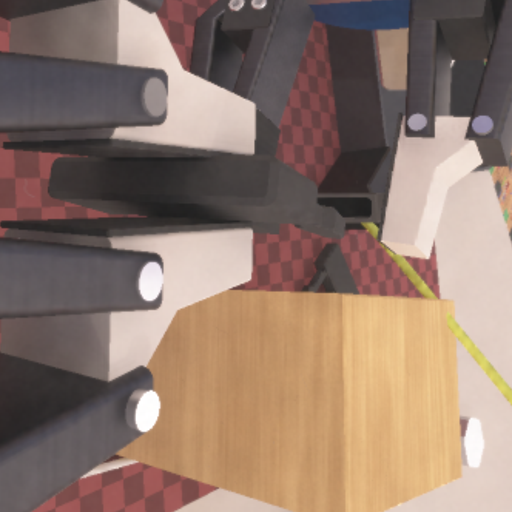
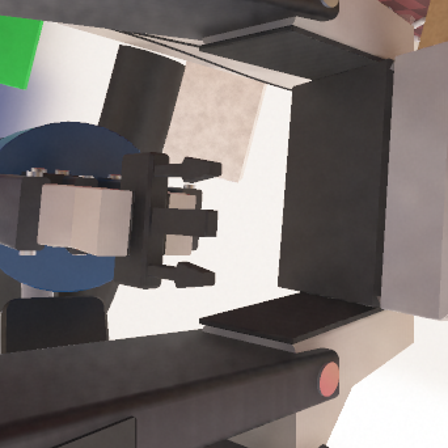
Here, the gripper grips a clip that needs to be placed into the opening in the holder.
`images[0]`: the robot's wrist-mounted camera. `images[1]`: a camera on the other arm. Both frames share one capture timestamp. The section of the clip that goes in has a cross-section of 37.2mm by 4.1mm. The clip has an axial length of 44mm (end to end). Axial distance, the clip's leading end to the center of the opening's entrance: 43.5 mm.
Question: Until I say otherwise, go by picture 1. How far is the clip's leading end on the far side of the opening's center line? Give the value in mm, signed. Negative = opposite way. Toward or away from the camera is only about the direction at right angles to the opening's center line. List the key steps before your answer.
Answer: Picture 1: leading end at (263,224), opening at (299,207)
Picture 2: leading end at (212,223), opening at (299,186)
Let g be the gap along the axis, d the offset away from picture 1's camera, and s the offset downward in picture 1
s ≈ 3.5 mm
In picture 1 it looks 7.2 mm out along the axis: 0.35 g + 0.94 d - 0.03 s = 7.2
In picture 2 it looks 23.8 mm out along the axis: 0.58 g - 0.16 d - 0.8 s = 23.8
Solving: g = 43.5 mm, d = -8.4 mm
Answer: -8.4
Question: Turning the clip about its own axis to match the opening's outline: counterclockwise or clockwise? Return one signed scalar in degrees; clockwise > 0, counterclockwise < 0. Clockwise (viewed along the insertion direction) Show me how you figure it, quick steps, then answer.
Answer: Across its leading end, its midline runs from (262,233) to (264,214)
Matched to the opening, that would run from (263,233) to (264,214)
So it's rolled about 2° clockwise
Answer: -2
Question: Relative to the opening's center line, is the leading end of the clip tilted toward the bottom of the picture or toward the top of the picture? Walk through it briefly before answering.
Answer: Leading end at (263,224)
30 mm back along its center line: (192,195)
If it were straight, that would be at (191,229)
The difference has a component of 33.5 px toward the top of the picture
At about 5.97 px/mm, that's 33.5 / 5.97 = 5.6 mm
Its rear end leans asin(5.6 / 30) = 11° that way, so its leading end points toward the bottom of the picture
Answer: Down
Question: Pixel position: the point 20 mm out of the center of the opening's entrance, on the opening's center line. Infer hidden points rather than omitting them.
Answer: (270,208)
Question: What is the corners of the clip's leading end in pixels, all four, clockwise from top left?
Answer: (194,211), (345,218), (344,239), (192,229)
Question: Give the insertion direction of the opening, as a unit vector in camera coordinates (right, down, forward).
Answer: [0.56, 0.03, 0.83]
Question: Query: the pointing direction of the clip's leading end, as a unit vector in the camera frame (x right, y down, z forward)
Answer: [0.54, 0.22, 0.81]
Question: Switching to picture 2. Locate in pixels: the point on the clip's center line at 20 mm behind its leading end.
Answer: (170,221)
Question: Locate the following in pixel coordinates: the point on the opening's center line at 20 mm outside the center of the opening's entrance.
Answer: (250,188)
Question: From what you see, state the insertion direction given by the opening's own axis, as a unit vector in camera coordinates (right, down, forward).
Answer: [0.65, -0.03, -0.76]
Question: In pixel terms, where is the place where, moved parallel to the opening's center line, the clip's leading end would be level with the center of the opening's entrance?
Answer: (308,229)
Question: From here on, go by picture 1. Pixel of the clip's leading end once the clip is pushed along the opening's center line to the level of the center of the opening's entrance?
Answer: (330,219)
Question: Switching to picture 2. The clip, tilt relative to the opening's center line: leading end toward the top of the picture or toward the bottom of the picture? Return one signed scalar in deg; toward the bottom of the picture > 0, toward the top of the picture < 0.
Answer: 1
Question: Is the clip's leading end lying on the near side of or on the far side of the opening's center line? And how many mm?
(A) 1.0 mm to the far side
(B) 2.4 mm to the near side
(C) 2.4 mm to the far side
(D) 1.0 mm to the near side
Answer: C
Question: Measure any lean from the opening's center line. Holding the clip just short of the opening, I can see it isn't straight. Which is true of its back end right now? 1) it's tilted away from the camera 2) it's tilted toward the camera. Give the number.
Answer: 2
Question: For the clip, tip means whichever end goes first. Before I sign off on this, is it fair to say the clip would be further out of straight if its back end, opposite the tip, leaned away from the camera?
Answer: No
